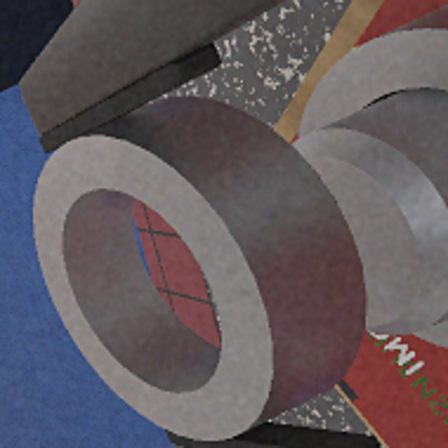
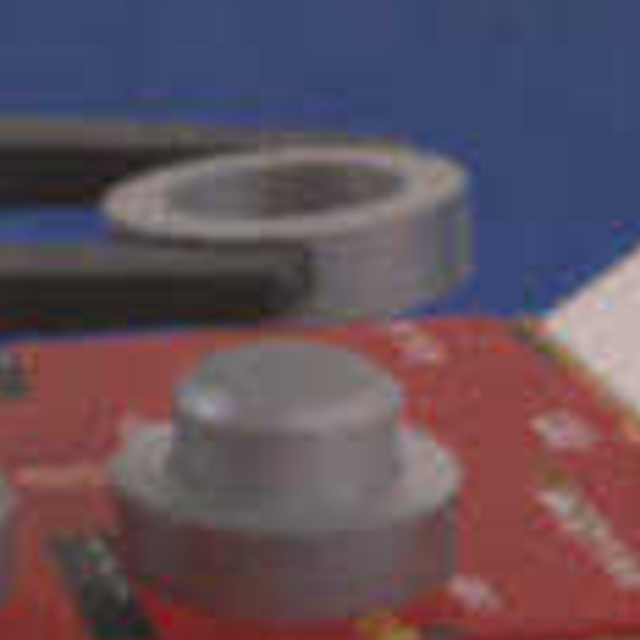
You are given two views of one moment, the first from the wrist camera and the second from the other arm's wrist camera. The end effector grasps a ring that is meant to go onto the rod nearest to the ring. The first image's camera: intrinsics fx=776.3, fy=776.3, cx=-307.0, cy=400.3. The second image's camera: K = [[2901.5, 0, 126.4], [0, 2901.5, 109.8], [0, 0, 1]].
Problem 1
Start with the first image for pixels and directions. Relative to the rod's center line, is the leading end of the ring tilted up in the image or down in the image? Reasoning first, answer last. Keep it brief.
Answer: Leading end at (211, 255)
10 mm back along its center line: (130, 294)
If it were straight, that would be at (124, 293)
The difference has a component of 3.0 px down in the image
At about 8.99 px/mm, that's 3.0 / 8.99 = 0.3 mm
Its back end leans asin(0.3 / 10) = 2° that way, so its leading end points up in the image
Answer: up
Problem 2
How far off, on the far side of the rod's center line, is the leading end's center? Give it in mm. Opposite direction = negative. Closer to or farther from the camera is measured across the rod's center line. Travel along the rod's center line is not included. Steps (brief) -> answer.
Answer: The first image: leading end at (211, 255), rod at (334, 242)
The second image: leading end at (291, 281), rod at (287, 373)
Let g be the gap along the axis, d the offset away from the first image's camera, and s the offset downward in the first image
s ≈ -4.1 mm
In the first image it looks 9.7 mm out along the axis: 0.83 g + 0.55 d + 0.01 s = 9.7
In the second image it looks 0.3 mm across the axis (right is positive): 1.0 d + 0.06 s = 0.3
Solving: g = 11.4 mm, d = 0.5 mm
Answer: 0.5
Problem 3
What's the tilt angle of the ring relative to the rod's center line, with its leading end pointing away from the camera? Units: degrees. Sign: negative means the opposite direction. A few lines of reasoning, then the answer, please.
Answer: Leading end at (211, 255)
10 mm back along its center line: (130, 294)
If it were straight, that would be at (124, 293)
The difference has a component of 3.8 px closer to the camera
At about 4.05 px/mm, that's 3.8 / 4.05 = 0.9 mm
Its back end leans asin(0.9 / 10) = 5° that way, so its leading end points farther from the camera
Answer: 5
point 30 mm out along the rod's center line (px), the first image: (69, 358)
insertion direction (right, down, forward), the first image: [0.91, -0.41, -0.11]
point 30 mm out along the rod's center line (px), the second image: (291, 93)
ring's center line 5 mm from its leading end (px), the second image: (288, 234)
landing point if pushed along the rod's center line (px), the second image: (290, 386)
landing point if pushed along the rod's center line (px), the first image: (312, 211)
